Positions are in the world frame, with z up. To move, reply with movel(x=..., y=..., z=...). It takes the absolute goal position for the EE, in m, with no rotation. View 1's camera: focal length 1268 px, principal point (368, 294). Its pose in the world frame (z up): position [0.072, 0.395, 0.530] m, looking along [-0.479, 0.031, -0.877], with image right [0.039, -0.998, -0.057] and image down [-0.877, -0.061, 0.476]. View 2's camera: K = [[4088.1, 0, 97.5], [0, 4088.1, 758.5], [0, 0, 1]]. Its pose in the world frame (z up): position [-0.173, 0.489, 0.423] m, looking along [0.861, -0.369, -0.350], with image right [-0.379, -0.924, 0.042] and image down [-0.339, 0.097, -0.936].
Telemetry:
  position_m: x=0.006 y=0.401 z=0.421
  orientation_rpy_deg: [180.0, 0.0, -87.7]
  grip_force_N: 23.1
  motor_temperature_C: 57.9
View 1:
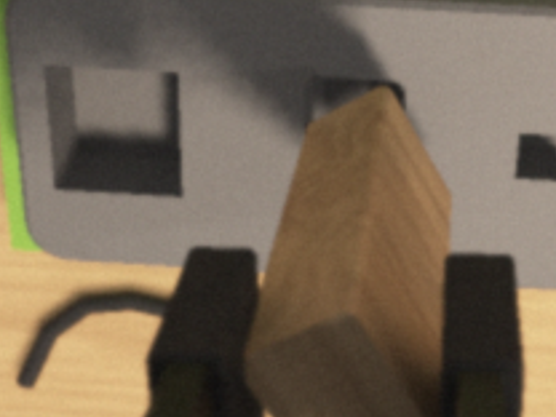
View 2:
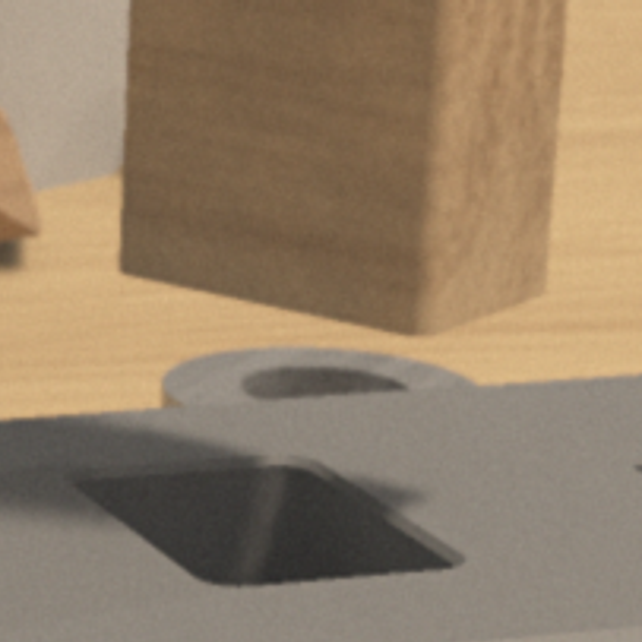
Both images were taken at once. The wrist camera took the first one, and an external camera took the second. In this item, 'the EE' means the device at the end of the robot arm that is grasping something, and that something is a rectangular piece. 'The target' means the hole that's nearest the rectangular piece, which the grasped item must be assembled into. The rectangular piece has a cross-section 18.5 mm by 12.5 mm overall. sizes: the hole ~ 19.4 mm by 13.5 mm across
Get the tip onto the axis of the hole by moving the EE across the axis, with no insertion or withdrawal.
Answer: movel(x=0.004, y=0.405, z=0.421)
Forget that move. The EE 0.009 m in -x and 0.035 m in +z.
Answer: movel(x=-0.003, y=0.401, z=0.456)
